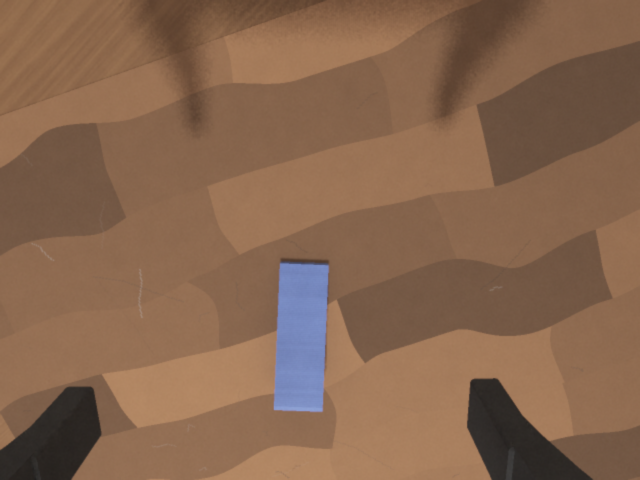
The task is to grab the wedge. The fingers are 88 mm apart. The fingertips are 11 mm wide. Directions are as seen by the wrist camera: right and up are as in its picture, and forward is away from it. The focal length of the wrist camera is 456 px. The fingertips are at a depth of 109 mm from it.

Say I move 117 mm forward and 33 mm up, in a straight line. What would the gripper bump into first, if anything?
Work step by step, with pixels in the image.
Path of the gripper's tip: (283, 407) to (301, 254)
Height above the table: 110 mm to -12 mm
After 111 mm, a finger hits the table at (193, 251).
Answer: The table
